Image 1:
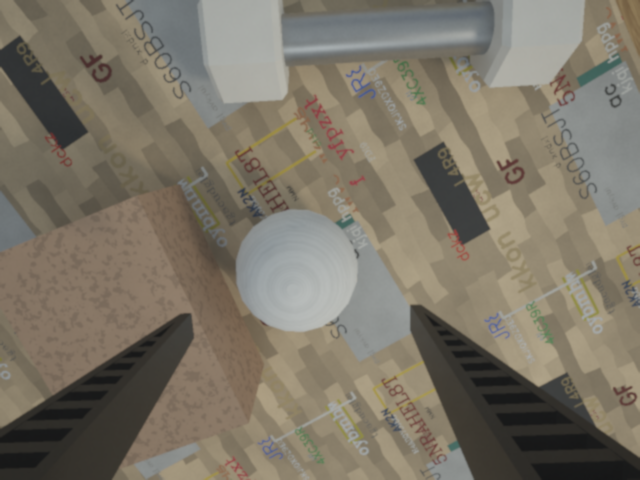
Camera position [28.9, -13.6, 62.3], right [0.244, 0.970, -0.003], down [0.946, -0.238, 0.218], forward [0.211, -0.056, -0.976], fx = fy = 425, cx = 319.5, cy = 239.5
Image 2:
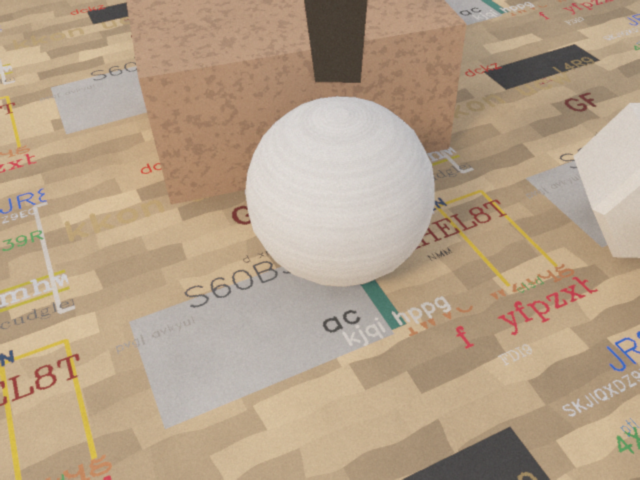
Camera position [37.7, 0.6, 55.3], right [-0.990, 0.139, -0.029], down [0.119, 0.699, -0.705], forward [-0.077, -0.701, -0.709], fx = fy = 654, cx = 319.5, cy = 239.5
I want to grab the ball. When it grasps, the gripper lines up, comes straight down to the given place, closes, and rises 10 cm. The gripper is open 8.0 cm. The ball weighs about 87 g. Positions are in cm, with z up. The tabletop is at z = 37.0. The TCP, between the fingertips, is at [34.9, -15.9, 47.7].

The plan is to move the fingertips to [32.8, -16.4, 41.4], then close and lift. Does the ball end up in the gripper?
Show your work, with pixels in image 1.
Open fingertips: [207, 237] and [366, 231]
Their height above the table: 4.4 cm
Way in: clear.
The fingers overlap it by 1.6 cm from their tips.
They meet a corner or a slope.
That's too steep for friction to hold.
Answer: No.
